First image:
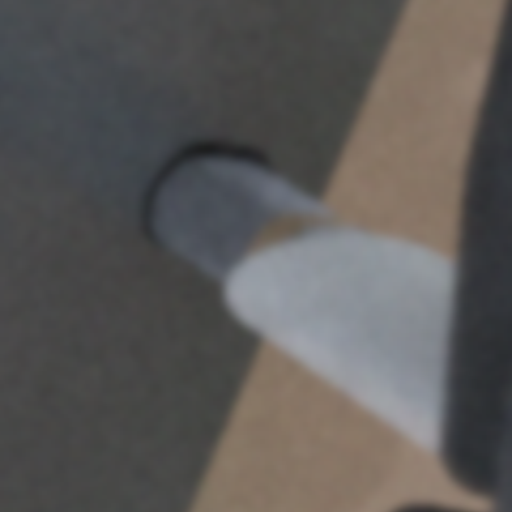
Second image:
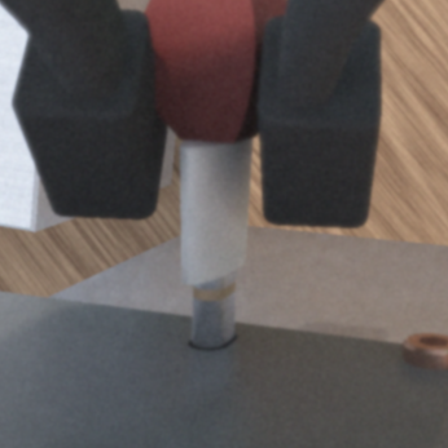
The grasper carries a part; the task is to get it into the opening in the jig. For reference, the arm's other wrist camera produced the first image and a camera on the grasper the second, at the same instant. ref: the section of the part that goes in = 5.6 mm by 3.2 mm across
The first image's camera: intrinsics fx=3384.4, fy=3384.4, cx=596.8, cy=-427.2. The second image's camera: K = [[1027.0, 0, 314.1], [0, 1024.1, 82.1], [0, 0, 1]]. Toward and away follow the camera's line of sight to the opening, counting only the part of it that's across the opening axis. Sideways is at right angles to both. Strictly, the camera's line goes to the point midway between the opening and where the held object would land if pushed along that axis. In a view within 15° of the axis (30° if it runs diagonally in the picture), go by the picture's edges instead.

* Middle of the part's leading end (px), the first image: [205, 200]
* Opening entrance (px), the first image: [207, 196]
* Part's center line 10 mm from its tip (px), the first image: [413, 329]
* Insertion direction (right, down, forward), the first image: [-0.75, -0.32, 0.58]
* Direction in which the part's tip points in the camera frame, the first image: [-0.75, -0.32, 0.58]
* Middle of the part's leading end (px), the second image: [213, 339]
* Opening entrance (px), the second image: [213, 340]
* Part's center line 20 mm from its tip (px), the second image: [218, 136]
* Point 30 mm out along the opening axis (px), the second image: [223, 35]
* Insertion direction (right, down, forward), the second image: [-0.04, 1.00, 0.06]
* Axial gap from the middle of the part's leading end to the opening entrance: 0.2 mm
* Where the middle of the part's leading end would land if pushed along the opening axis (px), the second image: [213, 341]
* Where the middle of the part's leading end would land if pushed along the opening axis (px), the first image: [202, 198]
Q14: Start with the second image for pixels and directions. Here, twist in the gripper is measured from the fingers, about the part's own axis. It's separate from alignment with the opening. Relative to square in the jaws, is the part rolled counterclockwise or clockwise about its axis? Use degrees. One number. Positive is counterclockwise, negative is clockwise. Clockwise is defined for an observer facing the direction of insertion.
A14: -16
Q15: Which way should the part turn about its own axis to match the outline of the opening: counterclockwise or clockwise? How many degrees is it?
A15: 0°
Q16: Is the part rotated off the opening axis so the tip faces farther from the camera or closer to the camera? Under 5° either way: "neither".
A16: neither
